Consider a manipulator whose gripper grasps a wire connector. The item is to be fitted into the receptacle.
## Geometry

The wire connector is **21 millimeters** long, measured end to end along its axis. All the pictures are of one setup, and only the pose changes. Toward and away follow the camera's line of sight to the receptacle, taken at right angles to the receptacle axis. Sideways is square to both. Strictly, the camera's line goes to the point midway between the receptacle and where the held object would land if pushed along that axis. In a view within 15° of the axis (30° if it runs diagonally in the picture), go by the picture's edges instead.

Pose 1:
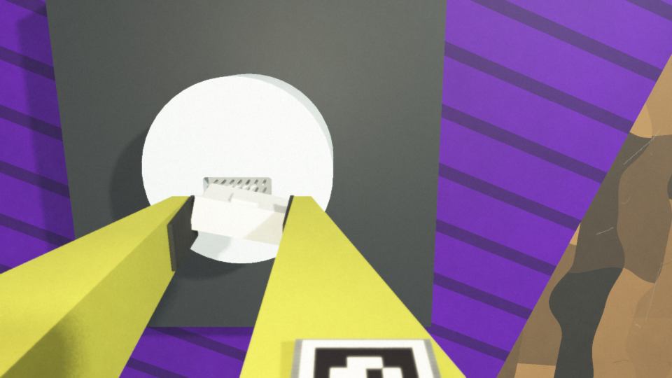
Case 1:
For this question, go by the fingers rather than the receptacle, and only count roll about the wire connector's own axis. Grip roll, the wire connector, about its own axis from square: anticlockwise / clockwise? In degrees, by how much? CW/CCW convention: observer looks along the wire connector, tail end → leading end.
clockwise, 13 degrees
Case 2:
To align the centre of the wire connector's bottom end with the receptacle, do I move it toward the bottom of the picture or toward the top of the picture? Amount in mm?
down, 2.9 mm
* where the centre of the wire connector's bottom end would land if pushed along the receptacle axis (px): (261, 181)
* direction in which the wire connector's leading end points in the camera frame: [-0.08, -0.20, 0.98]

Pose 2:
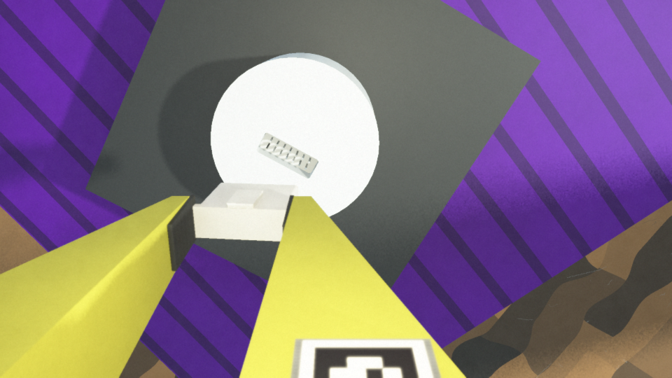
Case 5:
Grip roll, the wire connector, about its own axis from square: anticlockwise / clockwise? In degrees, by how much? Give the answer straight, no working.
0 degrees
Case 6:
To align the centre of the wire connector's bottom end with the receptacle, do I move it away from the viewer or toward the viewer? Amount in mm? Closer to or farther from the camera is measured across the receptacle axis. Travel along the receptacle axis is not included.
away, 0.8 mm
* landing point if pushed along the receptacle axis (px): (283, 151)
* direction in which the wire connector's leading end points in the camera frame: [0.10, -0.34, 0.94]

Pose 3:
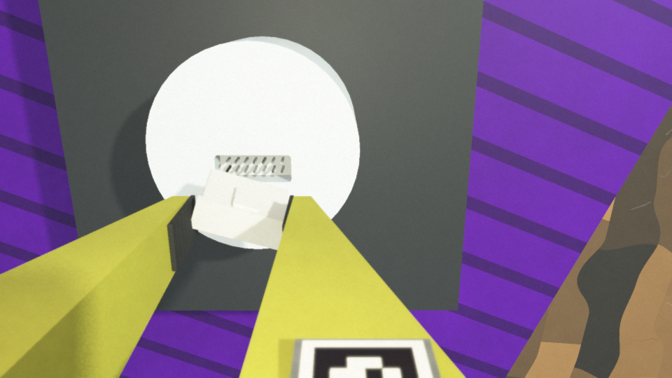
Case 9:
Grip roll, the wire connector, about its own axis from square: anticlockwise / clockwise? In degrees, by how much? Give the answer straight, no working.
clockwise, 20 degrees
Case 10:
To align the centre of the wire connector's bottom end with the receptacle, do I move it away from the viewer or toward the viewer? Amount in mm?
toward, 2.7 mm
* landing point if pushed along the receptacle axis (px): (253, 178)
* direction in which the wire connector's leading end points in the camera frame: [-0.07, -0.44, 0.89]

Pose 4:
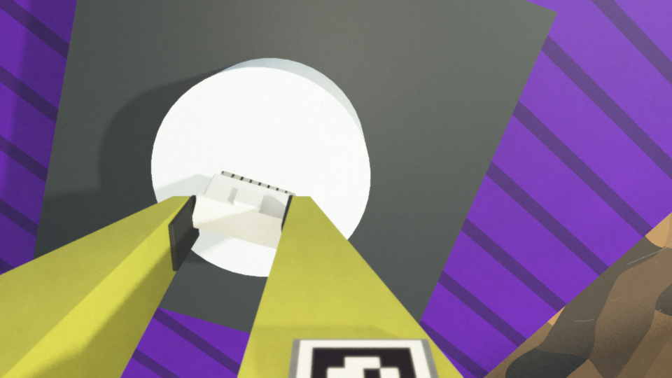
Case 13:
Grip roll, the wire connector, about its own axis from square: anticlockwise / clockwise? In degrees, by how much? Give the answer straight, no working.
clockwise, 18 degrees
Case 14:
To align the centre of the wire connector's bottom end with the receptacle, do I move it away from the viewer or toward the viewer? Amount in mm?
away, 1.4 mm
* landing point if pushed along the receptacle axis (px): (253, 189)
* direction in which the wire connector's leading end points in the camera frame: [-0.05, -0.34, 0.94]

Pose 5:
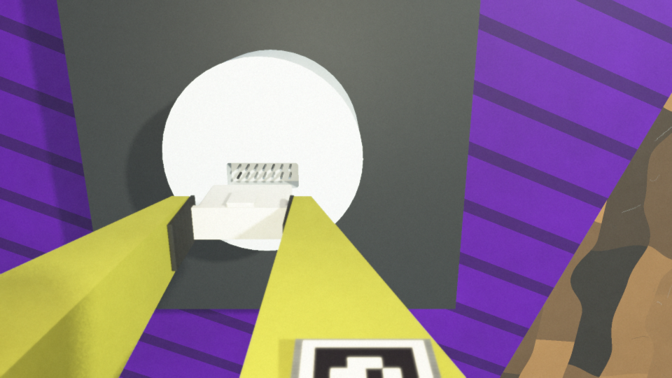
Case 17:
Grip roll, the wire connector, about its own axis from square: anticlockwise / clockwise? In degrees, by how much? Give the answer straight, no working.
0 degrees
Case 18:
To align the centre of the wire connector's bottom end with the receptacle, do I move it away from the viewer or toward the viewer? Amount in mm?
0.0 mm
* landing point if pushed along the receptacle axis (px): (262, 175)
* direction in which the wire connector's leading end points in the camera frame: [0.00, -0.32, 0.95]

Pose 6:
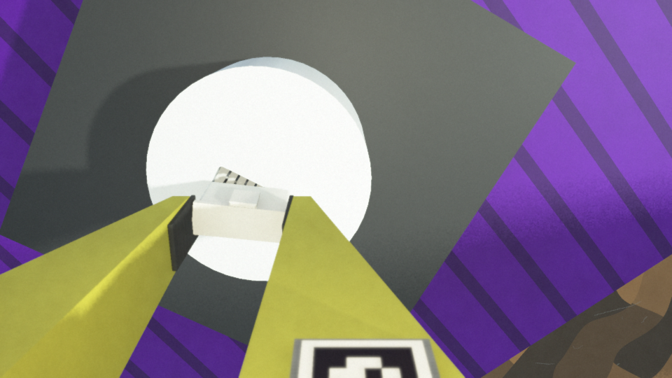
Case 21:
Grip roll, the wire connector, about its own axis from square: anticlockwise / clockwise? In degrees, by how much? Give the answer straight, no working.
clockwise, 8 degrees
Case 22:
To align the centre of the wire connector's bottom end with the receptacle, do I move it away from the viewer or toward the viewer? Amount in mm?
0.0 mm
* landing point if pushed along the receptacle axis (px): (250, 196)
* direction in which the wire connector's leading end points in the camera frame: [-0.06, -0.30, 0.95]

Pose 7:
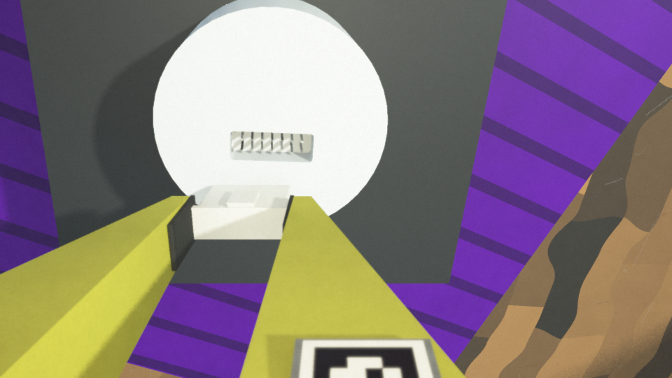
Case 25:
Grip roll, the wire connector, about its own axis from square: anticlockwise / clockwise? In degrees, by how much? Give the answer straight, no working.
0 degrees
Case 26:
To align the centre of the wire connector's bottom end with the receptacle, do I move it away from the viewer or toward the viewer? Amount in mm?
toward, 15.1 mm
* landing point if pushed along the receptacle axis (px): (253, 192)
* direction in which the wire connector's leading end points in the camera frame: [0.00, -0.32, 0.95]

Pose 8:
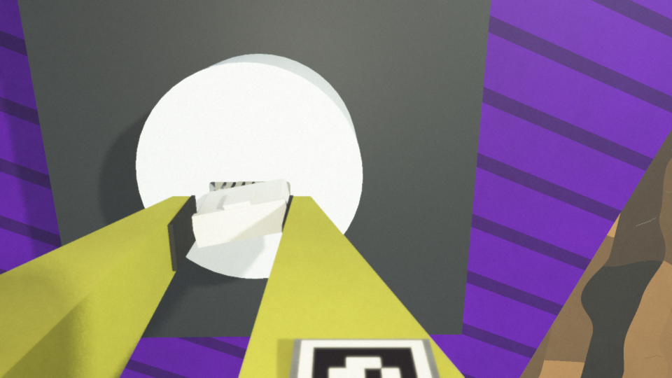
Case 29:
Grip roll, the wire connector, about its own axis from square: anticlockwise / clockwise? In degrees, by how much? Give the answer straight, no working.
anticlockwise, 10 degrees
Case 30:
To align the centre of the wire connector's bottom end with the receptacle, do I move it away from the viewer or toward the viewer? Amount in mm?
0.0 mm
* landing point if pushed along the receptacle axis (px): (250, 195)
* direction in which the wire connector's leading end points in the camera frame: [-0.05, -0.32, 0.95]
